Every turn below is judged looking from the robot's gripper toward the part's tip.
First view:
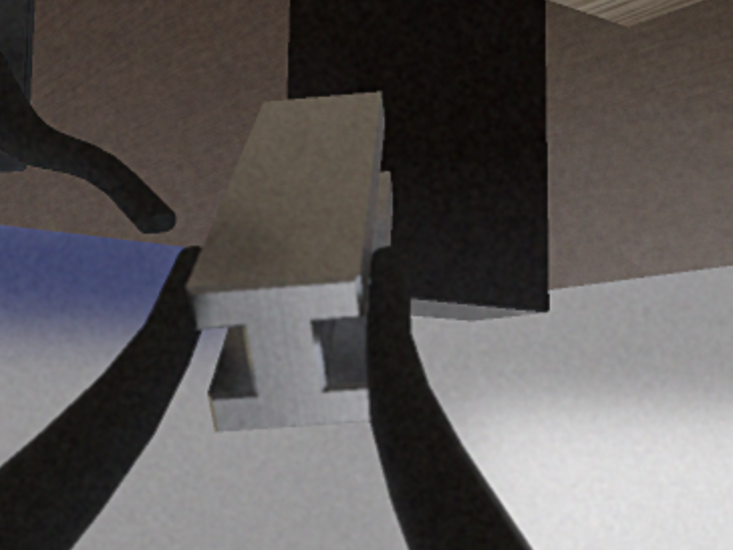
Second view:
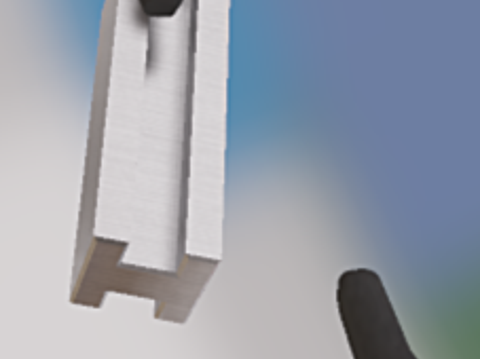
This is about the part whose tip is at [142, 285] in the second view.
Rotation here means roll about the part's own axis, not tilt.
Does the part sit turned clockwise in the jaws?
no
